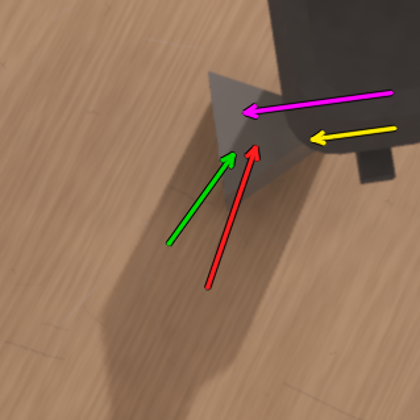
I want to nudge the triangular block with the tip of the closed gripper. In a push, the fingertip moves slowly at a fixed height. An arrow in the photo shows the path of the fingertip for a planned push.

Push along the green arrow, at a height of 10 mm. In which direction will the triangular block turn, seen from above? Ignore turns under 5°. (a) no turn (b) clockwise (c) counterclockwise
a
